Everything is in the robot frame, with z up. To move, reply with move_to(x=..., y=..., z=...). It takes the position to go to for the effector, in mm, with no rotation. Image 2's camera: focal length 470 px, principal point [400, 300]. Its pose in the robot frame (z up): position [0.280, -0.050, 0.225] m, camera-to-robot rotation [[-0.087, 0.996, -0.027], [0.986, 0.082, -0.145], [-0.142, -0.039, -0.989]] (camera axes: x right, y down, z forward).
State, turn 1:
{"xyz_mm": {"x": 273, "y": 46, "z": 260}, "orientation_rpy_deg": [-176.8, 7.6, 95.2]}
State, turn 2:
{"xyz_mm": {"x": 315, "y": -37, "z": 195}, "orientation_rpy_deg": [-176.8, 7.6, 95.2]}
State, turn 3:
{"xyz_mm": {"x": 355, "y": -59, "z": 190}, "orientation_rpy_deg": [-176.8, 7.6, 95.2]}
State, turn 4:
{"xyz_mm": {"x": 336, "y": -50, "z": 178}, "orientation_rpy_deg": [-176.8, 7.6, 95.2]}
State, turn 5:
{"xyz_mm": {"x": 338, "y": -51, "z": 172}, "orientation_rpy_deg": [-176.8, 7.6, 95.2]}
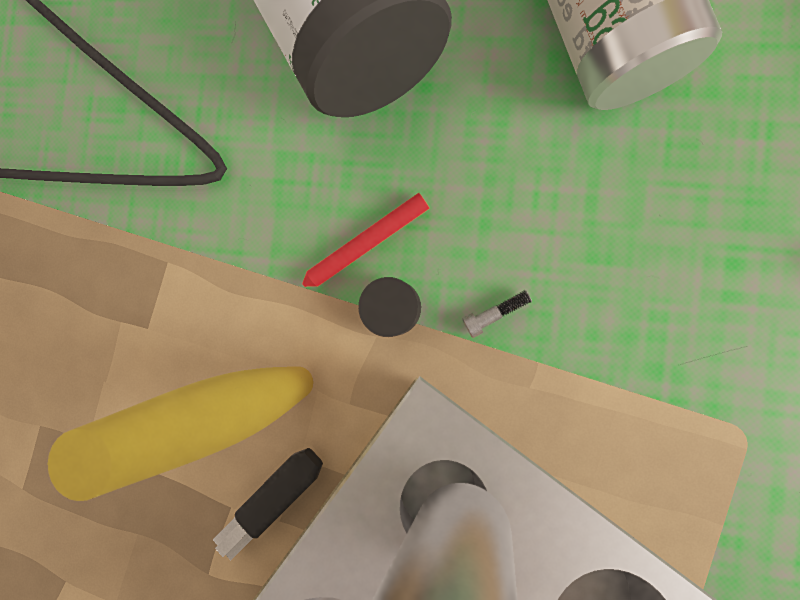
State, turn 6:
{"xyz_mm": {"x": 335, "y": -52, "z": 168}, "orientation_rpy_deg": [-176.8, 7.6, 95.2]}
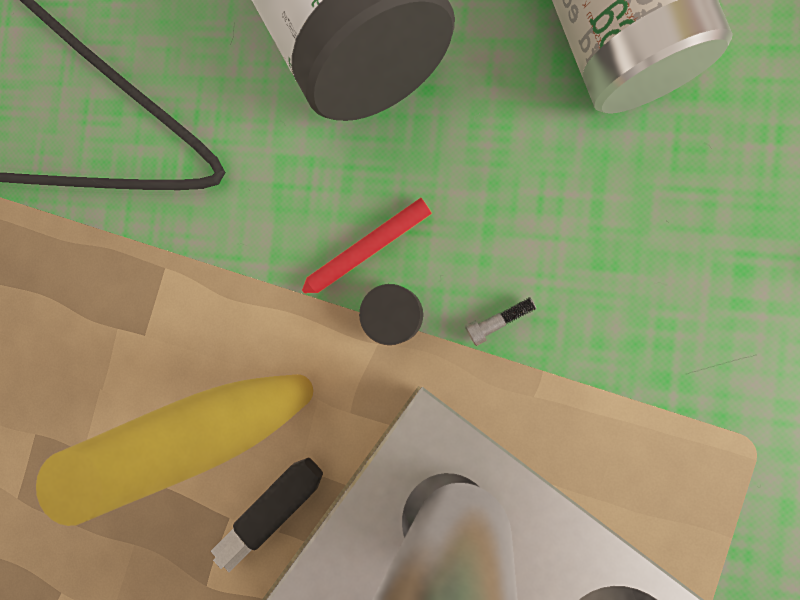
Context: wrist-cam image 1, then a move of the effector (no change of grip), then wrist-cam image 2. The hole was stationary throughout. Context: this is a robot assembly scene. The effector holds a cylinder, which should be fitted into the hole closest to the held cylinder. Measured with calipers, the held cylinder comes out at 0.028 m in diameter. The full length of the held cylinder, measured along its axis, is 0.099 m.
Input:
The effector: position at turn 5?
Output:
{"x": 338, "y": -51, "z": 172}
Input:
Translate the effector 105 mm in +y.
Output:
move_to(x=335, y=53, z=168)
